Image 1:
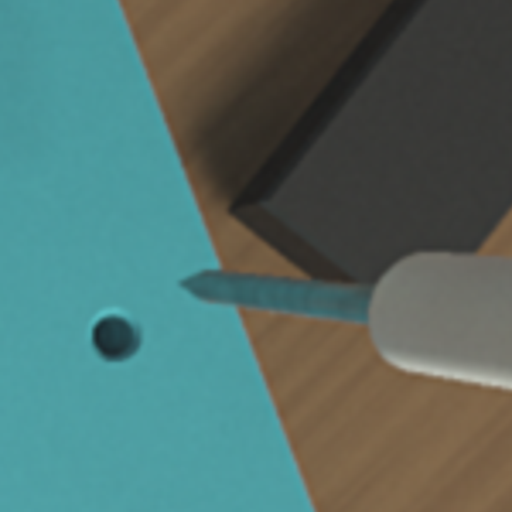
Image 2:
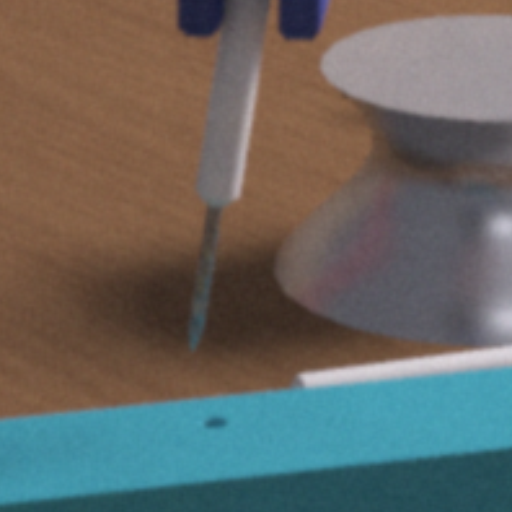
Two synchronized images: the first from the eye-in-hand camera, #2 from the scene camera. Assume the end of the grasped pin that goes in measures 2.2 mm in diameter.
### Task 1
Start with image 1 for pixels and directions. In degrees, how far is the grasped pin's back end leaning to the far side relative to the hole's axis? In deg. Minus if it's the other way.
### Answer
+4.7
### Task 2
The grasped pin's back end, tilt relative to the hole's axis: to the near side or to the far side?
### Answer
Far side
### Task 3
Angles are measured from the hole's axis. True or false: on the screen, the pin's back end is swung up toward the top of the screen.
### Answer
False
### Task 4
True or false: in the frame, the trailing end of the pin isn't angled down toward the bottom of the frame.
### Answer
False
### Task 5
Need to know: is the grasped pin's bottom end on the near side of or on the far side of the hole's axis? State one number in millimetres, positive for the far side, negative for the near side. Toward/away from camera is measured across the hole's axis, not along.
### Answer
+1
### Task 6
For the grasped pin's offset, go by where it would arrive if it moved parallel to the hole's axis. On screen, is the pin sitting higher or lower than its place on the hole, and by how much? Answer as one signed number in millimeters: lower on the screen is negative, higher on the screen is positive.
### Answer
+3 mm
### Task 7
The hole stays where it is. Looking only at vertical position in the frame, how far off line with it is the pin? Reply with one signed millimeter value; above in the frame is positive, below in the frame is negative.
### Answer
+3 mm
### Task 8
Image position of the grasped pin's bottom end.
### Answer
(181,282)
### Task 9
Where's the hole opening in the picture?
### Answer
(115,335)
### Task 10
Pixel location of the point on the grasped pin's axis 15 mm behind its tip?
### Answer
(323,299)
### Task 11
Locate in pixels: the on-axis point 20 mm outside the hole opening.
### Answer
(246,318)
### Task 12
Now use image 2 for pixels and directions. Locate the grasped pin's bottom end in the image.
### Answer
(192,350)
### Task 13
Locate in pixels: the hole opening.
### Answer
(213,422)
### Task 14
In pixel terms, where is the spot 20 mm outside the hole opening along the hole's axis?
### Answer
(212,290)
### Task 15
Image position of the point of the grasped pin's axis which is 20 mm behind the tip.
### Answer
(213,215)
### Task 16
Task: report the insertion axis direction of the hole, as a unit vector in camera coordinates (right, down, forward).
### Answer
[-0.02, 0.91, 0.42]
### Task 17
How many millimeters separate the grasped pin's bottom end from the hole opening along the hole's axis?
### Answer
11 mm
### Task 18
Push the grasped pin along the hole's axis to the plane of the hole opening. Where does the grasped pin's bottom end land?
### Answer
(192,421)
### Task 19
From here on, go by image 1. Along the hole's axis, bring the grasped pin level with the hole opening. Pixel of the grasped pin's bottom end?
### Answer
(116,295)
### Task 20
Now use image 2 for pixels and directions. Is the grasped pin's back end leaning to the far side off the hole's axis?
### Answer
Yes
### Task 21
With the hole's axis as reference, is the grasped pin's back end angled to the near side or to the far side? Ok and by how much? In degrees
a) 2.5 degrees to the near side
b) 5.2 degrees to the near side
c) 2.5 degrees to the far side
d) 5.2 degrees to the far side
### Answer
d
